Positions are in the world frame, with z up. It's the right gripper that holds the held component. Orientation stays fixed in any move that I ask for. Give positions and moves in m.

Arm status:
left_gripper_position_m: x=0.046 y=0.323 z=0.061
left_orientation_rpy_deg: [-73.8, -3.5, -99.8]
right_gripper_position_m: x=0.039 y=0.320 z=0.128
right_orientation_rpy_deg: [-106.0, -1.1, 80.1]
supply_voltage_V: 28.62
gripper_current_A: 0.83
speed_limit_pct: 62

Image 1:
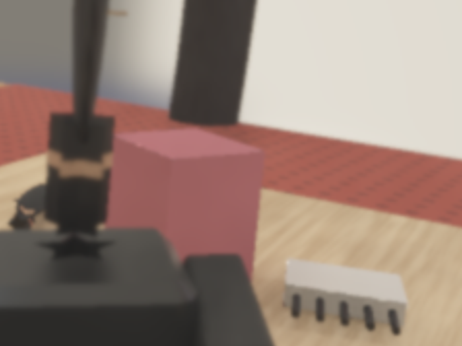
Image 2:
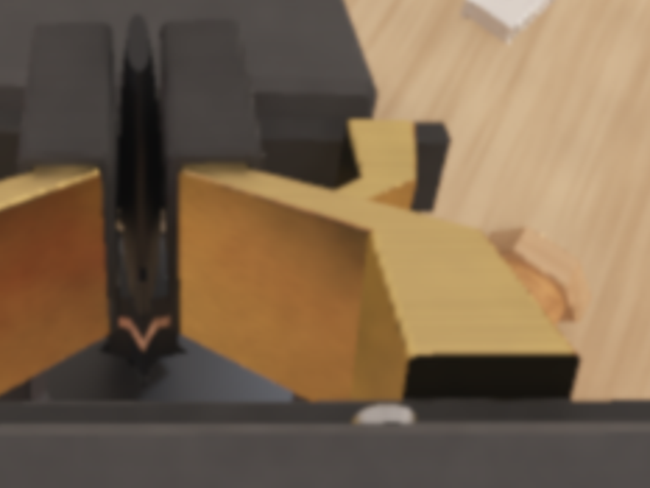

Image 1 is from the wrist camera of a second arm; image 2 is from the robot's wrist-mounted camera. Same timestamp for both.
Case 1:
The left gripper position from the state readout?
x=0.046 y=0.323 z=0.061
